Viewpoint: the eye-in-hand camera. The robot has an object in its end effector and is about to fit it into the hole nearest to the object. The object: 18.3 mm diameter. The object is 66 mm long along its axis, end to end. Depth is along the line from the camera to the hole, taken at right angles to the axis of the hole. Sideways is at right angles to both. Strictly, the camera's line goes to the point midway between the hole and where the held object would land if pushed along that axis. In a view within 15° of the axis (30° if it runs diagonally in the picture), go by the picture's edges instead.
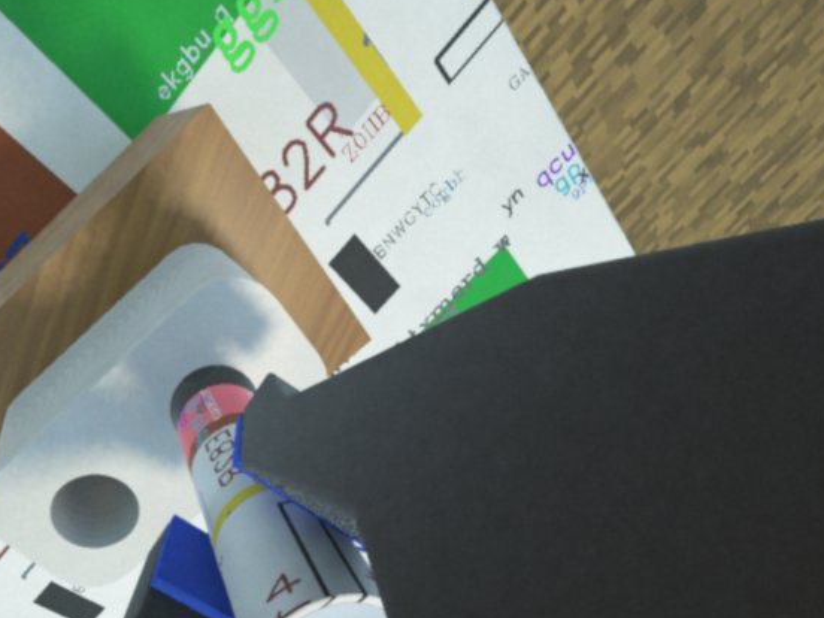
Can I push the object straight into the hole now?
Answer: Yes. It's lined up and straight, so guide it straight in.
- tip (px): (222, 426)
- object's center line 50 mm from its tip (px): (295, 578)
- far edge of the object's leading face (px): (239, 462)
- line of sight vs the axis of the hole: 24°
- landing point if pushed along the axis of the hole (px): (214, 409)
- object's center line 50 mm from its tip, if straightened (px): (294, 578)
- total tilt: 0°
